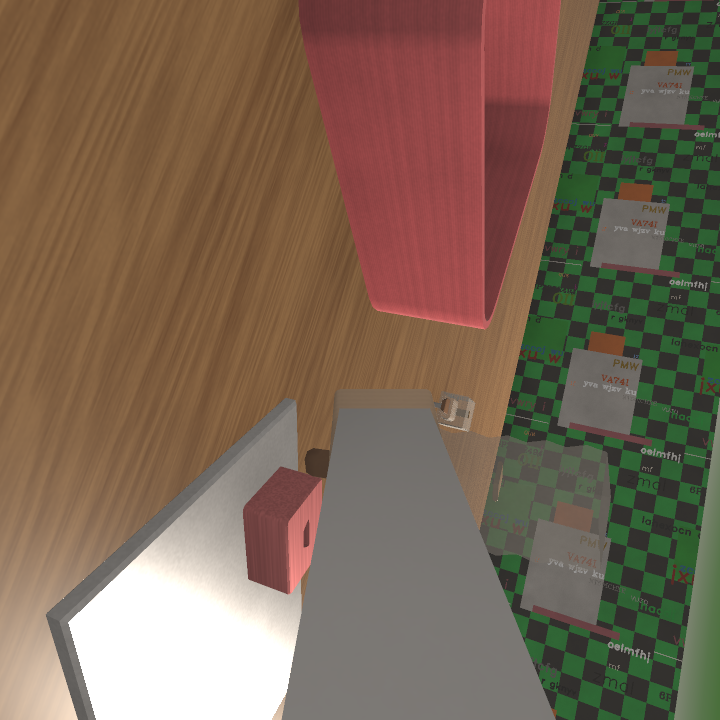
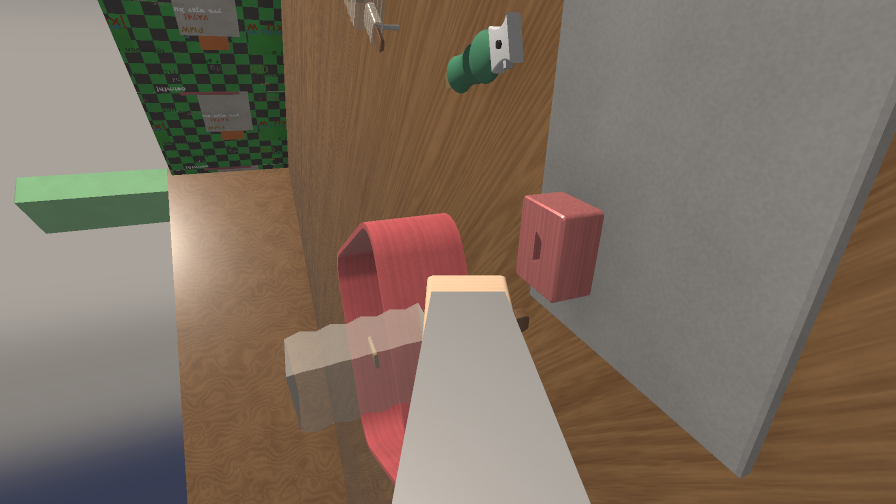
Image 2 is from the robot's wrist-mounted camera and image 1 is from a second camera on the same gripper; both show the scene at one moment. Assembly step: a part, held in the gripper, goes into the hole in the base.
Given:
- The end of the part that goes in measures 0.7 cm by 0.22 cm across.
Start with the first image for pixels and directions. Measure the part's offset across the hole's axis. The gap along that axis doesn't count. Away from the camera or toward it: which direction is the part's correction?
Away from the camera.

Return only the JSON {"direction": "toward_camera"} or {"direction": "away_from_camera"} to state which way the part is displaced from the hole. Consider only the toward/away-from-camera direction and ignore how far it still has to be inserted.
{"direction": "toward_camera"}

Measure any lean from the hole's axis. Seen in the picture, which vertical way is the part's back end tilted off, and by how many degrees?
Up, 6°

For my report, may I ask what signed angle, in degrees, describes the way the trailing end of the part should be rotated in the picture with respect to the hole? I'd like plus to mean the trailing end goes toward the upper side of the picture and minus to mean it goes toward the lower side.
-6°

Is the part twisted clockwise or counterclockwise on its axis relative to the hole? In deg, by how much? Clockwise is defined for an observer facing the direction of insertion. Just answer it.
0 degrees
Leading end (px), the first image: [307, 463]
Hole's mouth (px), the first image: [306, 535]
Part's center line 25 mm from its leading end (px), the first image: [423, 481]
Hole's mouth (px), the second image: [537, 248]
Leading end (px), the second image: [527, 320]
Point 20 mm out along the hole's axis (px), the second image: [459, 260]
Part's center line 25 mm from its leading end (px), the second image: [433, 346]
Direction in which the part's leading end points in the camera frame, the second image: [0.94, -0.20, 0.27]
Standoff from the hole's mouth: 0 mm
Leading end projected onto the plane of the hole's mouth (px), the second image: [528, 320]
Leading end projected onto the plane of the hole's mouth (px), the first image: [305, 463]
